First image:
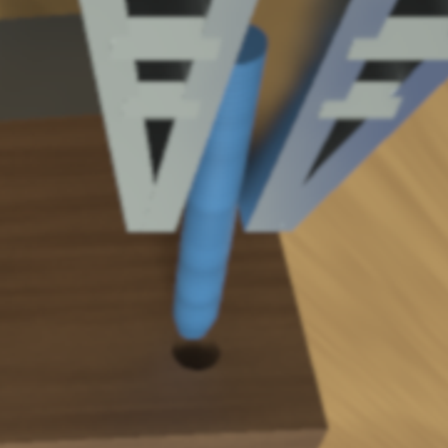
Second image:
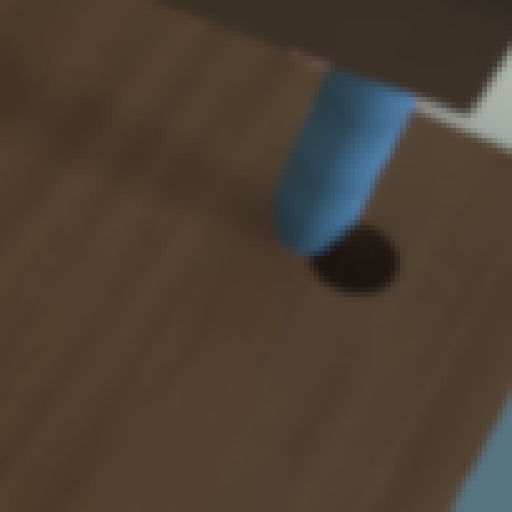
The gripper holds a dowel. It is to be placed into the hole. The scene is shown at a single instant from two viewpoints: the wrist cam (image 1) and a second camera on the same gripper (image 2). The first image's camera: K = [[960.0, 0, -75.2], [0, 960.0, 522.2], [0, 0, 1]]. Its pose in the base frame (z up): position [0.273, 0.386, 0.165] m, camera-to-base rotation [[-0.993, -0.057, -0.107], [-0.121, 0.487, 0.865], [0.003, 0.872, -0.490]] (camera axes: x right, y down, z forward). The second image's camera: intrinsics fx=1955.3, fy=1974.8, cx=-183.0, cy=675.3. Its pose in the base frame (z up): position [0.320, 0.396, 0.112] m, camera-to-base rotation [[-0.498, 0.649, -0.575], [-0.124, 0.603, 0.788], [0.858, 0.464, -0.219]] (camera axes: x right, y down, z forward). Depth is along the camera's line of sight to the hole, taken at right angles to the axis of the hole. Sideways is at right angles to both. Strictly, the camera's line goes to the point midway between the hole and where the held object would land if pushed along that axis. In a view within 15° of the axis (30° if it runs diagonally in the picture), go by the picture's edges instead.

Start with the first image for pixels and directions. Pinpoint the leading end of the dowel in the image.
(192, 326)
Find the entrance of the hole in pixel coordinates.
(195, 351)
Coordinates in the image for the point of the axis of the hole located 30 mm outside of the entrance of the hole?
(266, 80)
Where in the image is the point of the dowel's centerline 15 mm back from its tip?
(208, 221)
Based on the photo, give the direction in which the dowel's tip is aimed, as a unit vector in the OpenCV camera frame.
[0.16, 0.42, 0.90]
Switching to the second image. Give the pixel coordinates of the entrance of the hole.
(353, 258)
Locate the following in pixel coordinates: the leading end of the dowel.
(301, 228)
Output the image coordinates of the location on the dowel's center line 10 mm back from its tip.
(363, 99)
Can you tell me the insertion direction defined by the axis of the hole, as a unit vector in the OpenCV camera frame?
[-0.02, 0.46, 0.89]
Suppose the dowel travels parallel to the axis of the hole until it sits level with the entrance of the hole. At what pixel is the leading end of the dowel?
(300, 232)
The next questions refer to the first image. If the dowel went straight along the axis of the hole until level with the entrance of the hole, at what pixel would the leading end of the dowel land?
(192, 329)
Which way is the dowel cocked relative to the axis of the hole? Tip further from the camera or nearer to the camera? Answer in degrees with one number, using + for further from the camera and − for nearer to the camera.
6
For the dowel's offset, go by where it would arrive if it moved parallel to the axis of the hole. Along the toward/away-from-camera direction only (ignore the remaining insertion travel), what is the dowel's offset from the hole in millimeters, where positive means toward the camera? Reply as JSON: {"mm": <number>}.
{"mm": -2.8}
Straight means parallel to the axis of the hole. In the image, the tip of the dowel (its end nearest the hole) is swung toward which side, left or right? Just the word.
right
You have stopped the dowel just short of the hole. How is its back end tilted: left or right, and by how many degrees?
Left, 3°
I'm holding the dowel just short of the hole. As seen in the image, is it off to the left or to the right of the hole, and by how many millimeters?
To the left, 0.9 mm
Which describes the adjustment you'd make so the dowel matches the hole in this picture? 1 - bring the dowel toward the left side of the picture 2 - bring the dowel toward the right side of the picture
2
